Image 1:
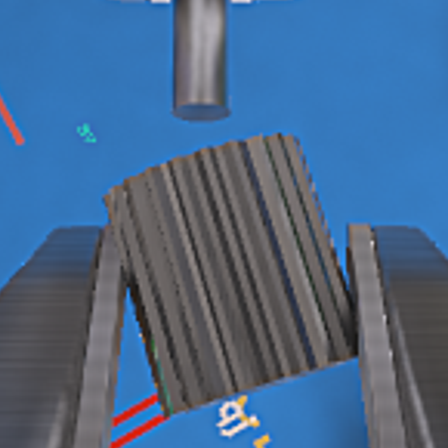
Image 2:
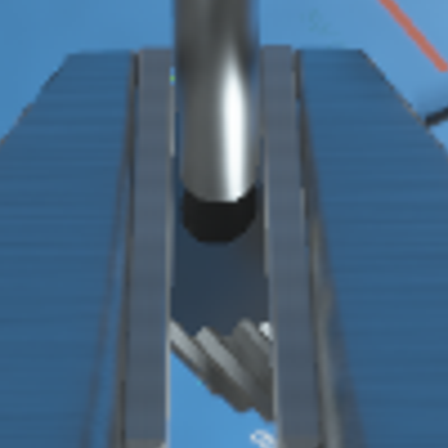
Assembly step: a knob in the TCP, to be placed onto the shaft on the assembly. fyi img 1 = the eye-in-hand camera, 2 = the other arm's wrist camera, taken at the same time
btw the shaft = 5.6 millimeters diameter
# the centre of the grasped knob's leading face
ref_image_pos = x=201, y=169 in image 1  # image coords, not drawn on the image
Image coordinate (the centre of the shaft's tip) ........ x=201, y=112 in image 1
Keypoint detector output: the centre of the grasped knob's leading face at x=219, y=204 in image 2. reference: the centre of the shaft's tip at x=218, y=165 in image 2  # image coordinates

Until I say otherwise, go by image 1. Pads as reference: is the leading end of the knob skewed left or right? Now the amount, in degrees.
left, 17°
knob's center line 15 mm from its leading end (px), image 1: x=250, y=332
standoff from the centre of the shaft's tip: 5 mm
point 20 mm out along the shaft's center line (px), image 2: x=221, y=299

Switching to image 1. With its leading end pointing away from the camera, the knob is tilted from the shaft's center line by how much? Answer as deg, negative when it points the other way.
-5
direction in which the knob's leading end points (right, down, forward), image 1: [-0.28, -0.89, 0.37]

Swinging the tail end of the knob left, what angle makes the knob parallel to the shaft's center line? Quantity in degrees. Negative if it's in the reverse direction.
17

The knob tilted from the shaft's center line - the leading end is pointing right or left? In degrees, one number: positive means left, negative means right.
17
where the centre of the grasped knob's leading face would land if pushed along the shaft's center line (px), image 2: x=218, y=165
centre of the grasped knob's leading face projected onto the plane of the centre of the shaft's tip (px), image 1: x=201, y=112
